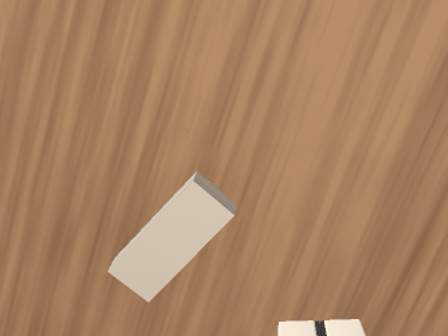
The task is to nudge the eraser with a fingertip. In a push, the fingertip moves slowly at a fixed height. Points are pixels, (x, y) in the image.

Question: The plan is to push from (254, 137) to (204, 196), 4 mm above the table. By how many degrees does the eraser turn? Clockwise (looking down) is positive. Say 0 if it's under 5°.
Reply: 0
